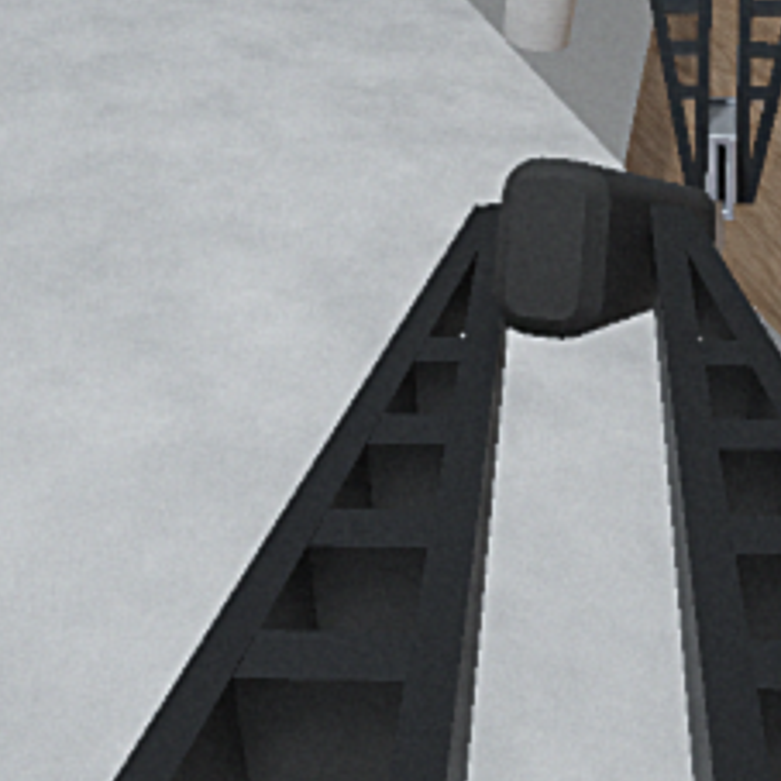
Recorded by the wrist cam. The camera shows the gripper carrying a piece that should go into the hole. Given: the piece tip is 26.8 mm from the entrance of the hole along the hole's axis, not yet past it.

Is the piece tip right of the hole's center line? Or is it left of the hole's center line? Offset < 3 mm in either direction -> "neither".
neither

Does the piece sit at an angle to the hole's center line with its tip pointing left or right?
Right

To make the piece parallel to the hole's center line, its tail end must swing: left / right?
Right

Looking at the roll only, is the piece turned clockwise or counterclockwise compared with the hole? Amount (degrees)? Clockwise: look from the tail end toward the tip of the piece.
Clockwise, 0.6°

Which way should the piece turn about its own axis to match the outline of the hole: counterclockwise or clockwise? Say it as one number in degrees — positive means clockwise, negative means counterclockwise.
-0.6

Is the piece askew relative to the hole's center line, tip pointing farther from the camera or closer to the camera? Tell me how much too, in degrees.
Farther, 18.7°

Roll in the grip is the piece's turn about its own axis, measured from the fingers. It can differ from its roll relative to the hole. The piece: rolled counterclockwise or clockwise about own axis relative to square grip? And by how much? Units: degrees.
Clockwise, 4.4°

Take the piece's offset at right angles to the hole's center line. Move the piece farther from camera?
No
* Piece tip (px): (722, 237)
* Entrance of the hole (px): (721, 178)
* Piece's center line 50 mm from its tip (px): (682, 239)
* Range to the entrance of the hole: 26.2 cm
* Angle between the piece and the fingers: 36.3°
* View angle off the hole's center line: 16.3°
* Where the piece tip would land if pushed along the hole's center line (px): (722, 198)
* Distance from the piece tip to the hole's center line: 4.9 mm
